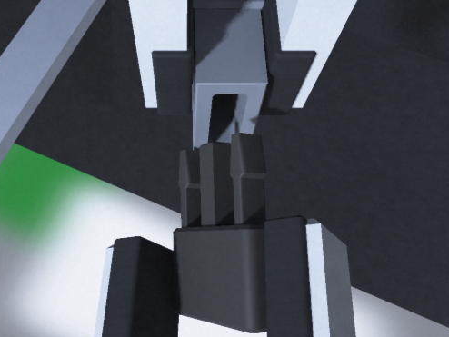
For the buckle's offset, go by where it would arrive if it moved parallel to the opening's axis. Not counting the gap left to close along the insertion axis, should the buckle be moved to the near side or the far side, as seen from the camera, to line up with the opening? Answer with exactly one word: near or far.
near
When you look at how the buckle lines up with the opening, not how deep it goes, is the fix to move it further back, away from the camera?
No
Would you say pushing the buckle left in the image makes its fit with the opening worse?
Yes
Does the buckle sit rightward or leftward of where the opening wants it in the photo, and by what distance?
Leftward, 2.2 mm
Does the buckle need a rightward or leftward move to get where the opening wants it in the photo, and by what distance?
Rightward, 2.2 mm
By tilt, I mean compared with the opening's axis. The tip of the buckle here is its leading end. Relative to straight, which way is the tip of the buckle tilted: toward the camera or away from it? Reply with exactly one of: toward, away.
toward
